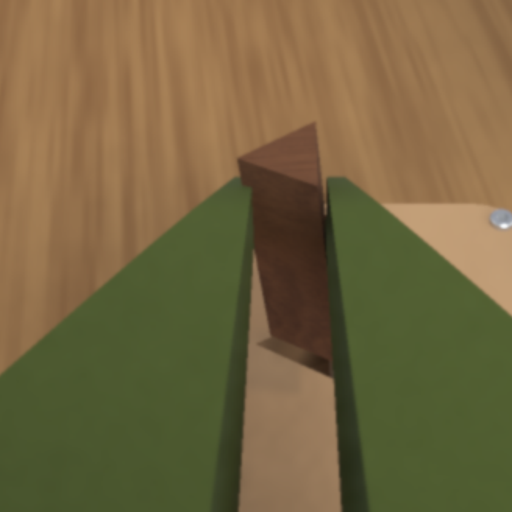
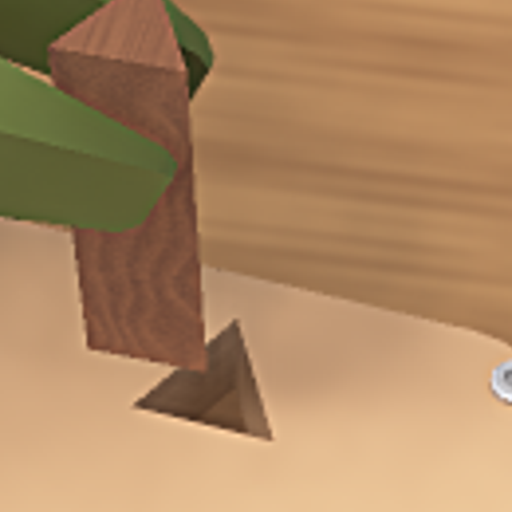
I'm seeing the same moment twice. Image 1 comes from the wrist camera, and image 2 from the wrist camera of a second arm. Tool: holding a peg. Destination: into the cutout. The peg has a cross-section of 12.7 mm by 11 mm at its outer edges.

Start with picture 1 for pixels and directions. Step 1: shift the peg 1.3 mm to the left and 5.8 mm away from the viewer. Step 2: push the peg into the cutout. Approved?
No. Tilt the peg's rear end 5.4° to the right and 4.6° away from the viewer, pivoting on its tip. Then make that move, and guide it straight in.
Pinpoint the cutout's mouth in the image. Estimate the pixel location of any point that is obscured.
(306, 343)
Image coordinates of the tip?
(314, 332)
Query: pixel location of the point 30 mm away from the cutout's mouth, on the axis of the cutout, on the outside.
(308, 220)
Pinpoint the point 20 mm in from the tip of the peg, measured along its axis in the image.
(303, 255)
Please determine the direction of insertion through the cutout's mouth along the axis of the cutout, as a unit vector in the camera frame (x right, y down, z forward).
[-0.02, 0.75, 0.66]
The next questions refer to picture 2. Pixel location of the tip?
(157, 333)
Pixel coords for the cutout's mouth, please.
(214, 388)
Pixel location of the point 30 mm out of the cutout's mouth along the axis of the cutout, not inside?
(217, 223)
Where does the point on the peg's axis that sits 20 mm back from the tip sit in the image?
(144, 199)
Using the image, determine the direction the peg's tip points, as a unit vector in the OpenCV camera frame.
[0.04, 0.49, 0.87]
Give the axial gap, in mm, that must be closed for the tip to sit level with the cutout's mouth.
9.9 mm
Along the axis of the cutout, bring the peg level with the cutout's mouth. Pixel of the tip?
(158, 383)
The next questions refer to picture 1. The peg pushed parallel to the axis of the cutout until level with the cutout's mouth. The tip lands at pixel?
(313, 370)
